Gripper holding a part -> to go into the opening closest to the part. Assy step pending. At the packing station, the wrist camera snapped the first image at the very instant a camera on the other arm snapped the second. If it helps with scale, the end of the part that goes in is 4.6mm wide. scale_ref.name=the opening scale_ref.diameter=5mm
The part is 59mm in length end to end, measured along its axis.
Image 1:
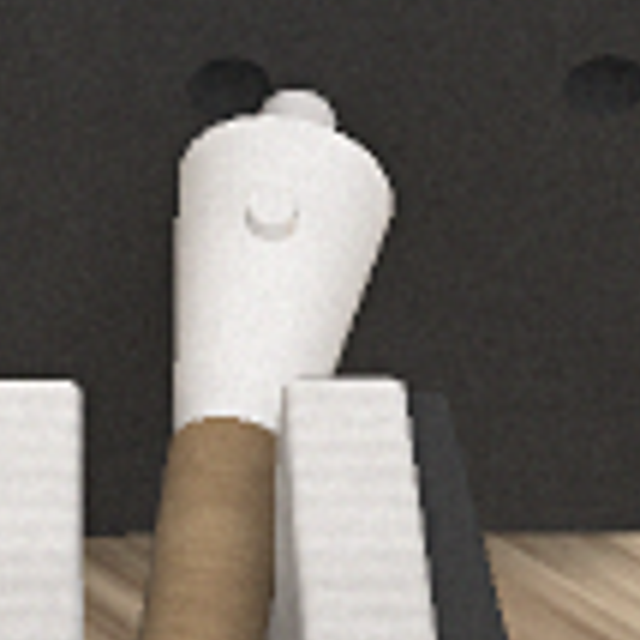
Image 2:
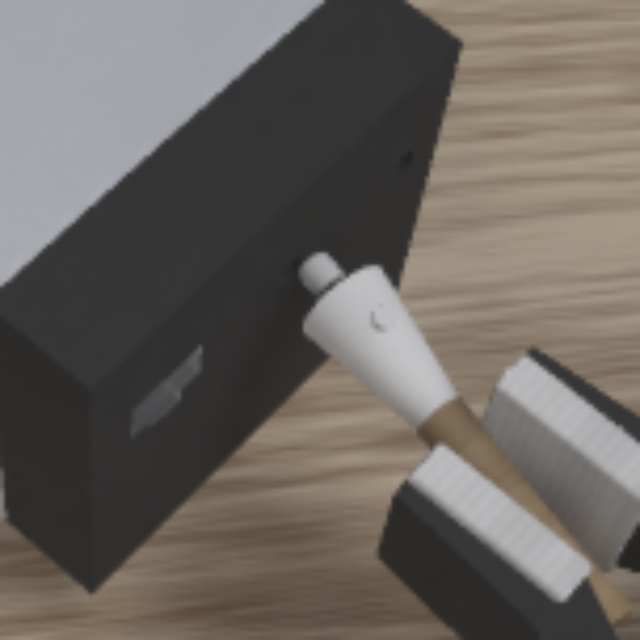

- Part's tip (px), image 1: [299, 114]
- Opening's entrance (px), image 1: [229, 88]
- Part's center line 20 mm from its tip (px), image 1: [249, 379]
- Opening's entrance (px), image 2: [287, 275]
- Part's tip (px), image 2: [311, 263]
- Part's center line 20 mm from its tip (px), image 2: [411, 382]
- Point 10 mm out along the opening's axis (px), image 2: [349, 324]
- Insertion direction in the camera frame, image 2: [-0.73, -0.64, 0.24]
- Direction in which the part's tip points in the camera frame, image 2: [-0.58, -0.78, 0.25]
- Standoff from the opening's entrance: 0.6 mm
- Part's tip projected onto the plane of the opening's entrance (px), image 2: [308, 261]
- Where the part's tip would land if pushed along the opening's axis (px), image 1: [298, 107]

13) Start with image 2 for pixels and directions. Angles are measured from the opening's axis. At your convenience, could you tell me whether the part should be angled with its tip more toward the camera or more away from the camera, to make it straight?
Toward

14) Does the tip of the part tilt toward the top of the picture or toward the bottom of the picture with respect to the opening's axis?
Up

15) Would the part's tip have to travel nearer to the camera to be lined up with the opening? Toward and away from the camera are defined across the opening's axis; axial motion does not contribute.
Yes

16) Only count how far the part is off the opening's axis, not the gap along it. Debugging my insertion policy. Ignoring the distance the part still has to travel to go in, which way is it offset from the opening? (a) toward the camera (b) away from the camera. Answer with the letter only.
b

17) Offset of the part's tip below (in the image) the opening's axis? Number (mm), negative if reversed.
-3.0

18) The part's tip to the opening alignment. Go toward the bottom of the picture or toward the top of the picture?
Down

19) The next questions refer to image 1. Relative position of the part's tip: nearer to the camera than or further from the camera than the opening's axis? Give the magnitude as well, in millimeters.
1.9 mm further

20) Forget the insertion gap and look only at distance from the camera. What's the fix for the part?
Move it toward the camera.

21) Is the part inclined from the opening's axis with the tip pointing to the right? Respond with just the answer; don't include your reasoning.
Yes

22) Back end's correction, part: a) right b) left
a
